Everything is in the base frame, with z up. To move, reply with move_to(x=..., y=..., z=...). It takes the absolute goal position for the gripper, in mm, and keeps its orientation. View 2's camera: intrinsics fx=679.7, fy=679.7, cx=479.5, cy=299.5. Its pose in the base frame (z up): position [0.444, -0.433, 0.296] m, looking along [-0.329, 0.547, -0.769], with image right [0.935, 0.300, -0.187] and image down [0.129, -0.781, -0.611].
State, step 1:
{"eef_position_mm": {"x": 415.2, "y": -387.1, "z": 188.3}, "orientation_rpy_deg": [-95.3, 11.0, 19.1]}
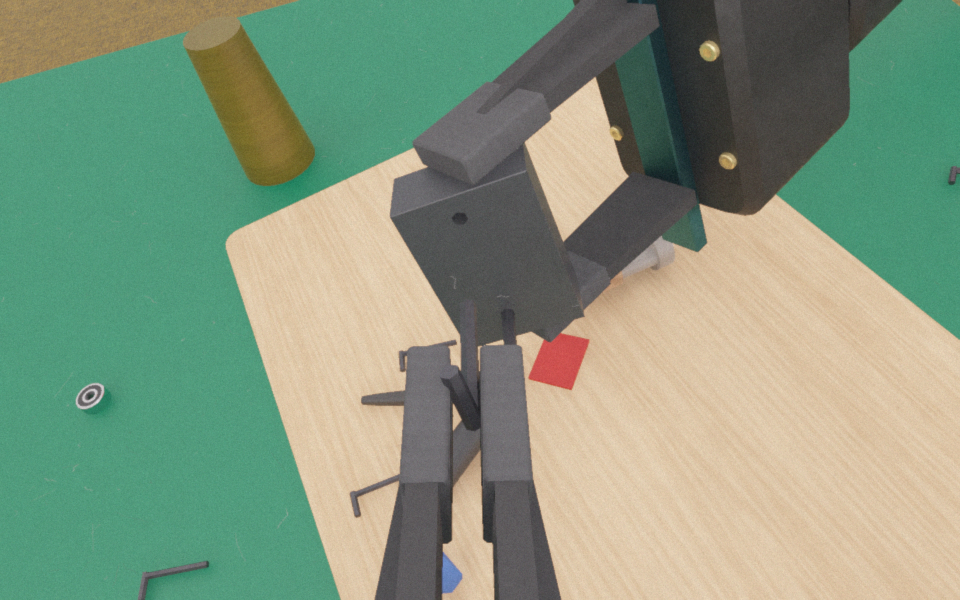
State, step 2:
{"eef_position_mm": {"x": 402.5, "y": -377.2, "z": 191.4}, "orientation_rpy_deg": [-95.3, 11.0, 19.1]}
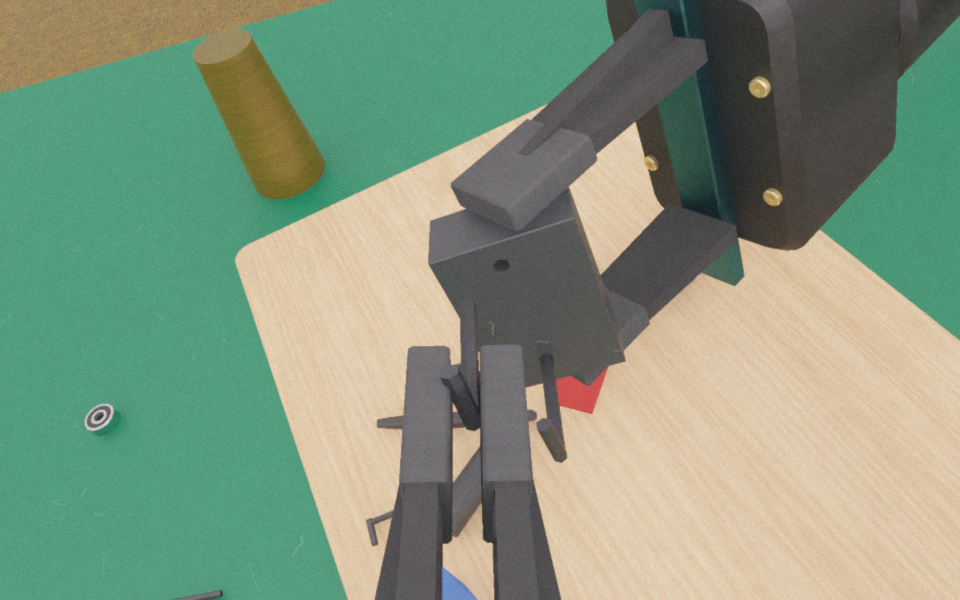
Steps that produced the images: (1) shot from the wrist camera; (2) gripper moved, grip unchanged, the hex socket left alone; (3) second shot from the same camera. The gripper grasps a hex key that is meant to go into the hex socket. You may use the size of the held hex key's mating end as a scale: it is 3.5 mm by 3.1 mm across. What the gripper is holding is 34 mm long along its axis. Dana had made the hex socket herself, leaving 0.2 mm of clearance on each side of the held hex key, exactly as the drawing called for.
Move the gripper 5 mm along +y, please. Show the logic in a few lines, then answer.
Now at {"x": 402.5, "y": -377.2, "z": 191.4}
Move by {"x": 0.0, "y": 5.0, "z": 0.0}
x: 402.5 + 0.0 = 402.5
y: -377.2 + 5.0 = -372.2
z: 191.4 + 0.0 = 191.4
Final answer: move_to(x=402.5, y=-372.2, z=191.4)

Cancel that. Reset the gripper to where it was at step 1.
move_to(x=415.2, y=-387.1, z=188.3)
